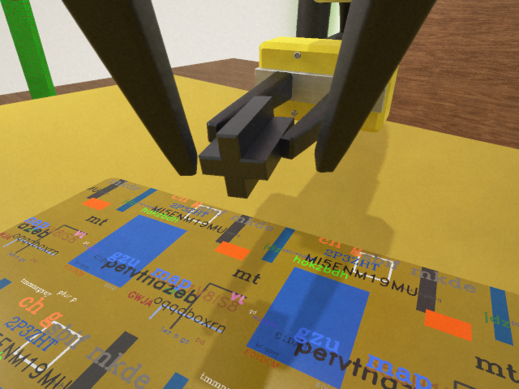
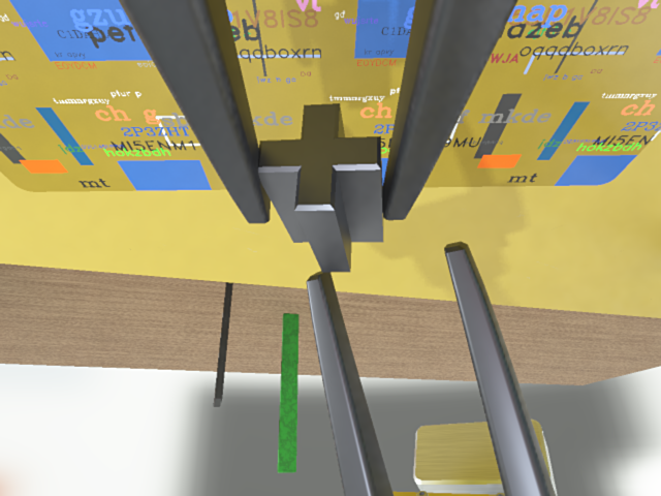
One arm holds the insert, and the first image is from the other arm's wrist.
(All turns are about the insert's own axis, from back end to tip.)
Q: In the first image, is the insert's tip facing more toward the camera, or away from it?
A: Toward
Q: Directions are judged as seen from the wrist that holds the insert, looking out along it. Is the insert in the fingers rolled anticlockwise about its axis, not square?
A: No
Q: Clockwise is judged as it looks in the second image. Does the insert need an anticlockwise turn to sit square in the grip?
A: Yes
